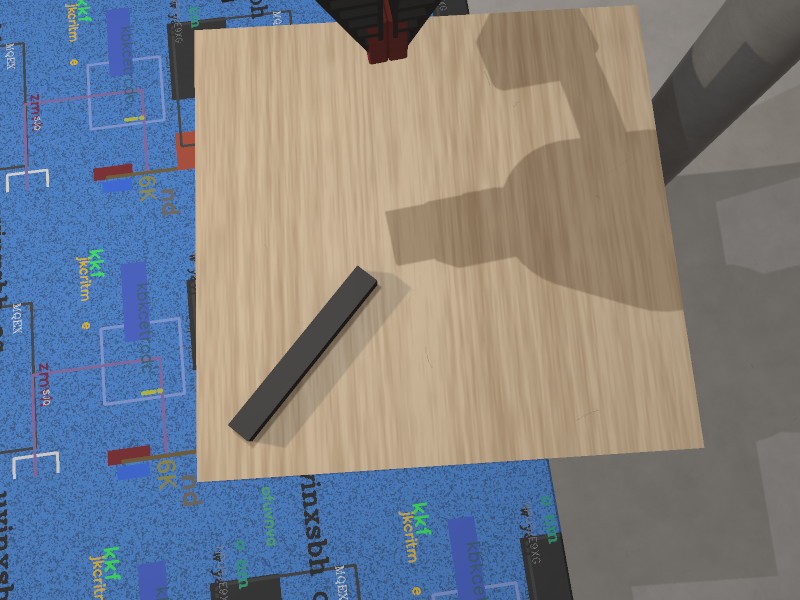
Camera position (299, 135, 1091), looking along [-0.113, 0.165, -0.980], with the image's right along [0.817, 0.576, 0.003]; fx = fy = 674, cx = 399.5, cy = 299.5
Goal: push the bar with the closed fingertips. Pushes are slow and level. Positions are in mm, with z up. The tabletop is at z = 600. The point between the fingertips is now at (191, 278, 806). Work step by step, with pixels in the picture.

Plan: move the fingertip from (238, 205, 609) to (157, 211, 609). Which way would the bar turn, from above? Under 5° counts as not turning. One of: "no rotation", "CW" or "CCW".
Center of mass: (305, 352)
Path: (385, 308) to (301, 240)
Looking along the push, its line passes 61 mm right of the center of mass.
Pushing on the right turns it counterclockwise.
Answer: CCW
